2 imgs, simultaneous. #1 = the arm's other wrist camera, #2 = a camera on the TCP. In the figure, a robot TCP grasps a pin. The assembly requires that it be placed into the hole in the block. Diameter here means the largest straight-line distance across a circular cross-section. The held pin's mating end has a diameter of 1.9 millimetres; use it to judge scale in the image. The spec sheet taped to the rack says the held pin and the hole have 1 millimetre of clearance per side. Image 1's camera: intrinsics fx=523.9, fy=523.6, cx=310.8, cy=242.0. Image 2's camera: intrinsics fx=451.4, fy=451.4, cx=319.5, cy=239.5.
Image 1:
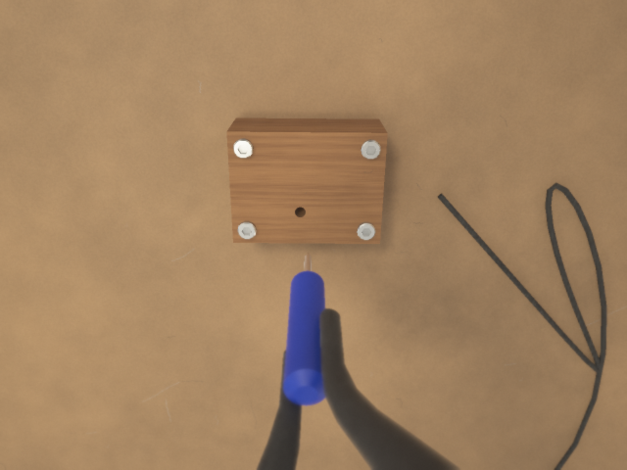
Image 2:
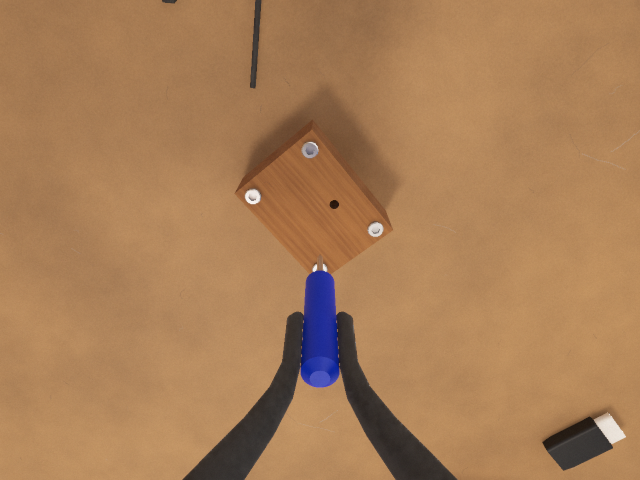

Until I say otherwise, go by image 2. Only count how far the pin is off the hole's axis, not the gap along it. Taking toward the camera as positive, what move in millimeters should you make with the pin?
0.6 mm

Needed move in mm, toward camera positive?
0.6 mm

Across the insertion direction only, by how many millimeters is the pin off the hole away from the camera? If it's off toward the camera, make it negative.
+0.6 mm

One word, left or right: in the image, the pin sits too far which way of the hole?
left
